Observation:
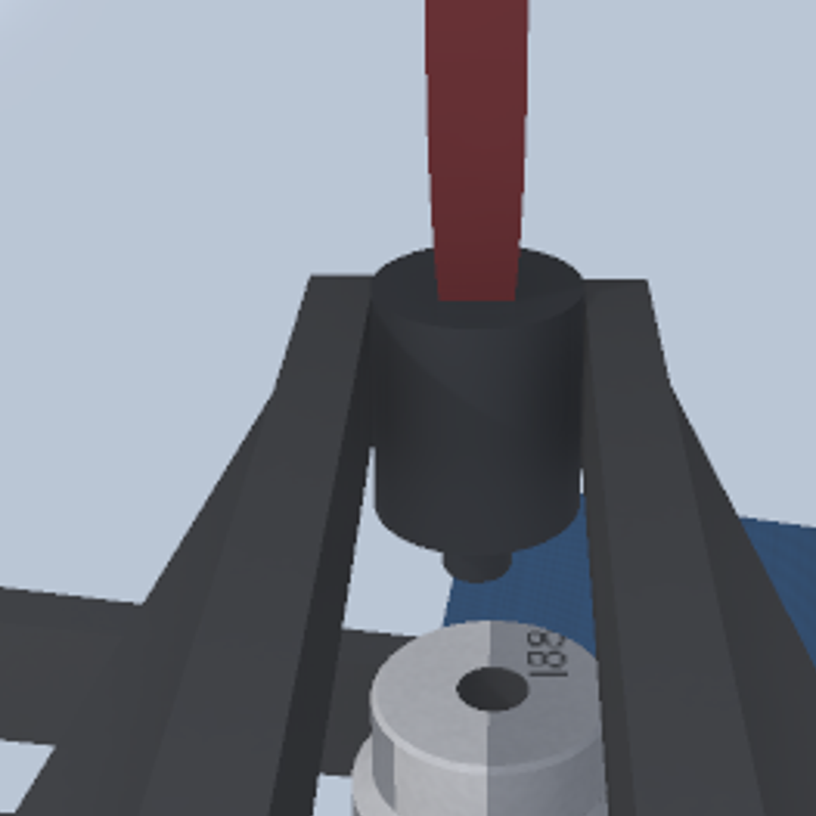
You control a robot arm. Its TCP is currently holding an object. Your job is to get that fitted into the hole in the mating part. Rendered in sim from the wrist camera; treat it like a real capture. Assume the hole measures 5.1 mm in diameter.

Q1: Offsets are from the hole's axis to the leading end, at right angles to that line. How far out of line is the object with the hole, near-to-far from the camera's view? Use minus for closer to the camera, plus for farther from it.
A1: -2.6 mm
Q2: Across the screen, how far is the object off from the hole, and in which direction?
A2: 1.2 mm to the left
